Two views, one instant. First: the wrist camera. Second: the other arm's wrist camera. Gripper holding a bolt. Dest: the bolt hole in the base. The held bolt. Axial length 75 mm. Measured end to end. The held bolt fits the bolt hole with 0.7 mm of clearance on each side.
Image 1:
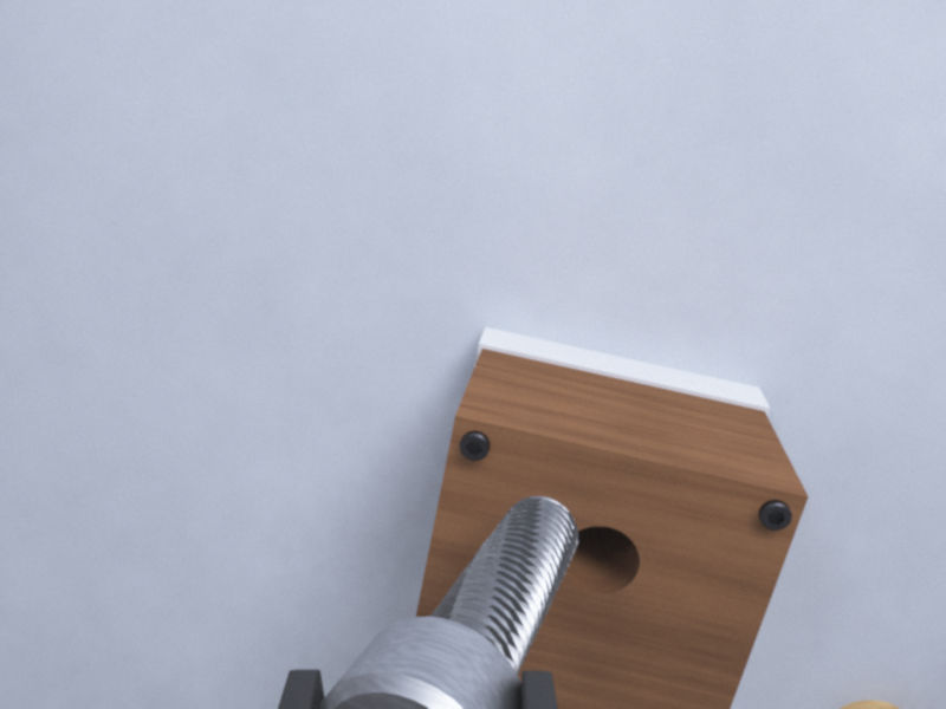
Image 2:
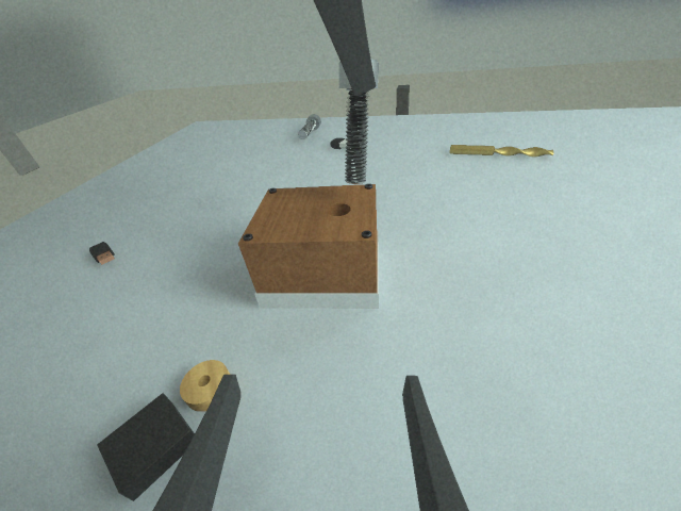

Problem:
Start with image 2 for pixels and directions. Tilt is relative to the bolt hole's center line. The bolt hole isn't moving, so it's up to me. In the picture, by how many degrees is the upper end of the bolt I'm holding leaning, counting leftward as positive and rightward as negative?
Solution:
-6°

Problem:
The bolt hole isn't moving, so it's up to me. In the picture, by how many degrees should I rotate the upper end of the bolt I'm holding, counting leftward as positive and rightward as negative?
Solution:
6°

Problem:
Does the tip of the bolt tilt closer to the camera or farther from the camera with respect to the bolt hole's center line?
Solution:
Closer

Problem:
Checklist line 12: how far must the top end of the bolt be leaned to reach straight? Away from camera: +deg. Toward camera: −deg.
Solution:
-11°

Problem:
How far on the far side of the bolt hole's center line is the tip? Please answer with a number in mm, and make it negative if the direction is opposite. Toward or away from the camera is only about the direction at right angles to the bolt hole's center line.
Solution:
14
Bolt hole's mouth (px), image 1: (599,560)
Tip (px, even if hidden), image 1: (541,531)
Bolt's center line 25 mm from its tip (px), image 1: (508,586)
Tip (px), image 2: (355,181)
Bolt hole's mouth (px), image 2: (338,209)
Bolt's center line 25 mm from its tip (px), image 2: (356,145)
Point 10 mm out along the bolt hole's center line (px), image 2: (337,197)
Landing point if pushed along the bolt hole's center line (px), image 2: (356,198)
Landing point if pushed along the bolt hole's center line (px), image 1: (545,497)

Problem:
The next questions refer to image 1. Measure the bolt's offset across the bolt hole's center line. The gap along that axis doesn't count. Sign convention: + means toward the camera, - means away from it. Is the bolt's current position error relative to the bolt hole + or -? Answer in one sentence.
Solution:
The error is +.

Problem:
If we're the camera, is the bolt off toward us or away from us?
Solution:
toward us

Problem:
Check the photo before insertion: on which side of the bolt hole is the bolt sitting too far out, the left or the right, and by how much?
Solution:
The left, 13 mm
